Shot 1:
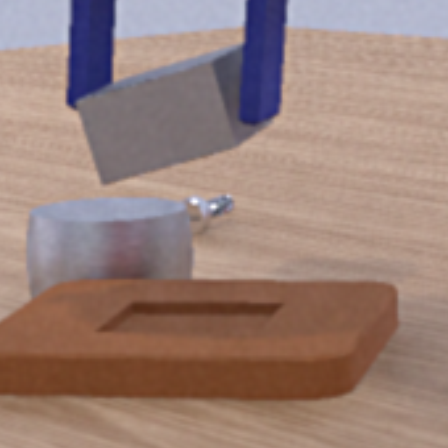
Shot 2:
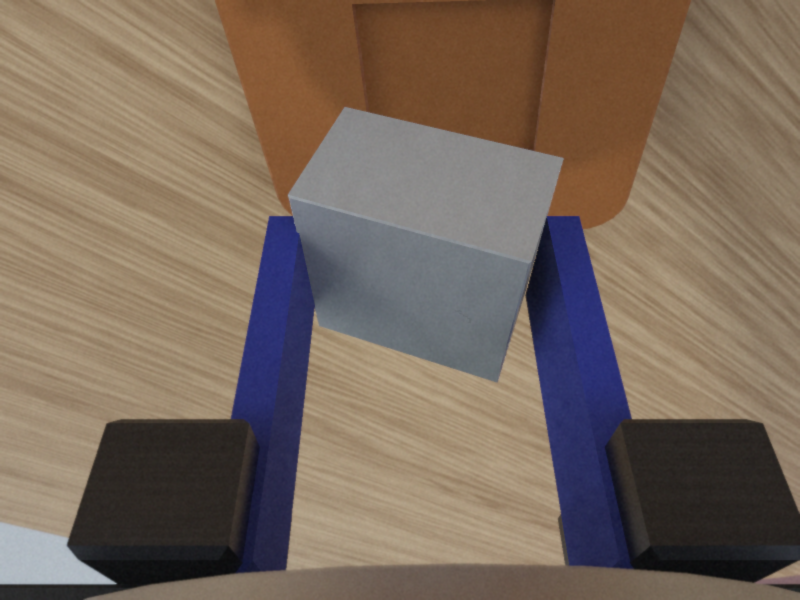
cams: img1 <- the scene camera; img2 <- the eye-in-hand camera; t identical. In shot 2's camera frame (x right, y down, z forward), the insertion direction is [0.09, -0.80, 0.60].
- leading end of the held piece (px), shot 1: (189, 154)
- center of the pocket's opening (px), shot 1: (191, 317)
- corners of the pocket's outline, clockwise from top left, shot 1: (93, 332), (132, 301), (285, 302), (255, 334)
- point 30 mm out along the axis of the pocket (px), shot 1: (187, 190)
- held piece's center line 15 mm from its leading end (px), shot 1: (170, 92)
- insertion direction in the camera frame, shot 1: [0.04, 0.96, 0.27]
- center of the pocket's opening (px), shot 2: (452, 90)
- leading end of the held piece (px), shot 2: (444, 208)
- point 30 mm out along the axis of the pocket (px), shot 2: (446, 187)
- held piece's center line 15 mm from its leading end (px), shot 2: (415, 275)
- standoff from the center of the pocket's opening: 38.2 mm
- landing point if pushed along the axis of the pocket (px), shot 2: (452, 79)
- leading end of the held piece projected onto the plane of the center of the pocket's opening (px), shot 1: (194, 315)
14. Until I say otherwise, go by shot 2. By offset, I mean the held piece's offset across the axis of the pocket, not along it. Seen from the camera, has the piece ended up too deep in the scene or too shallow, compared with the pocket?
Too shallow
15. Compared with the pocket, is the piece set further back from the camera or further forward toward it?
Further forward
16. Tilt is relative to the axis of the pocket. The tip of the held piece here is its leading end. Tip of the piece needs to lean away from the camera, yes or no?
Yes
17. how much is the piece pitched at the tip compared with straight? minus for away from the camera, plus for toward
+2°
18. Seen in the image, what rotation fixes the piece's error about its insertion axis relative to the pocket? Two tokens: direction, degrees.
anticlockwise 4
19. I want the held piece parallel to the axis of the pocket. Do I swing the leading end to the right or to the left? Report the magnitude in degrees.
15 deg left
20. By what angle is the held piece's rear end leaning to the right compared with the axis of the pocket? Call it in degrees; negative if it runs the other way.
-15
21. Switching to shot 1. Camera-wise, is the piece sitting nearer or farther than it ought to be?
farther
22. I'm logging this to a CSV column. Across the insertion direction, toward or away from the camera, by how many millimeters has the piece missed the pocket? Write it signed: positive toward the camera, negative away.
-2.5
